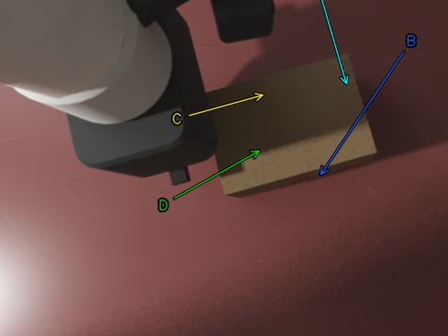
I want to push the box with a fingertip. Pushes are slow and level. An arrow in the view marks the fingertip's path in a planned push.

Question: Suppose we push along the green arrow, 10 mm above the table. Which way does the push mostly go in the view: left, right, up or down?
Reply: right

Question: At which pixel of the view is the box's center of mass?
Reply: (290, 129)

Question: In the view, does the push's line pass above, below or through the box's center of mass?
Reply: Through it

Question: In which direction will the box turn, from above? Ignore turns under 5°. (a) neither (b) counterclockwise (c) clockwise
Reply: a
